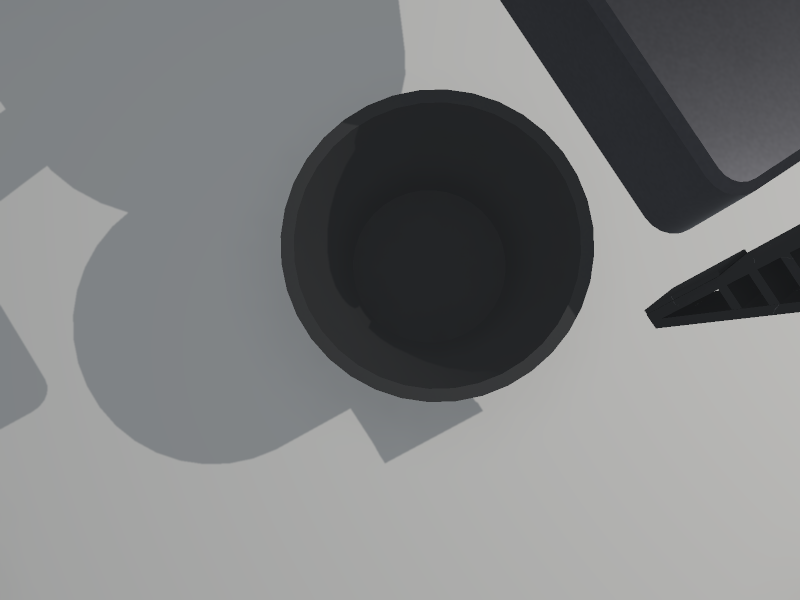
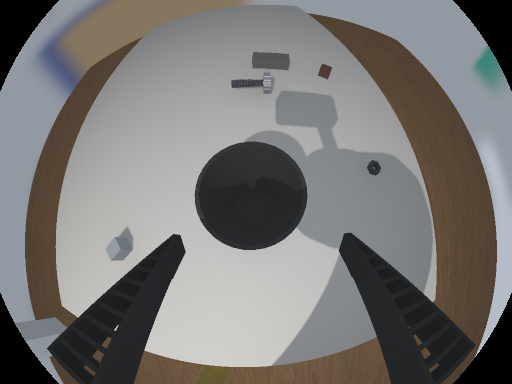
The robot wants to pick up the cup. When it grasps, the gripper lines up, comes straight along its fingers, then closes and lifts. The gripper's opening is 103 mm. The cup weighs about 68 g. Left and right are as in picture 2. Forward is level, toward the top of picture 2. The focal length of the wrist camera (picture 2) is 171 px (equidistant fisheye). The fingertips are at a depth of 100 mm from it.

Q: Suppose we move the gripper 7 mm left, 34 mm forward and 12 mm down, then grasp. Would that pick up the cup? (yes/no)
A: yes

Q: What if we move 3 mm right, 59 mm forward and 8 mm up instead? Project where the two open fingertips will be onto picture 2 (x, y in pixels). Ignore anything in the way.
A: (191, 154) and (339, 154)

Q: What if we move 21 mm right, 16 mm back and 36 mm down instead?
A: (225, 263) and (344, 258)

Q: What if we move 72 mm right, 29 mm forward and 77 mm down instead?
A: (280, 217) and (362, 214)

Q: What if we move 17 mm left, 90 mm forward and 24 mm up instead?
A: (167, 111) and (310, 103)
